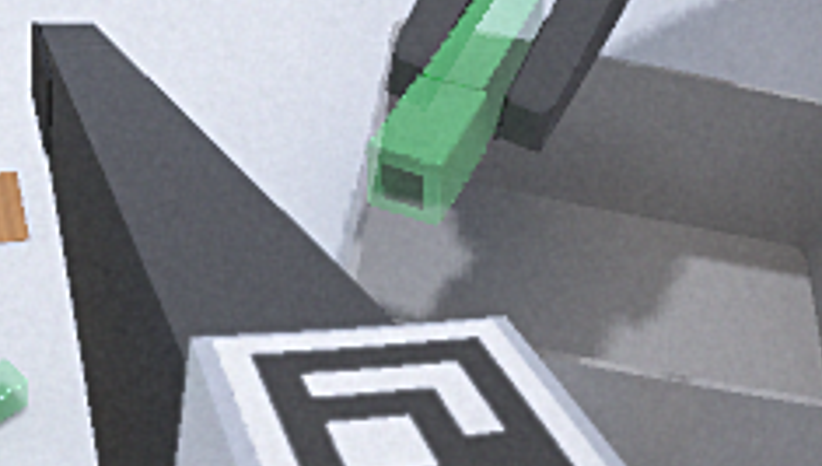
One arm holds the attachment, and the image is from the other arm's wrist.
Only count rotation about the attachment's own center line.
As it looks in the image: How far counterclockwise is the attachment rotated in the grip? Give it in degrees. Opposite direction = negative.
11

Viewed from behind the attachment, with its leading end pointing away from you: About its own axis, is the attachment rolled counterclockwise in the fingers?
no

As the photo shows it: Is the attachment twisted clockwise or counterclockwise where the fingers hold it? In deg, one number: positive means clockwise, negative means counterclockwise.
-11
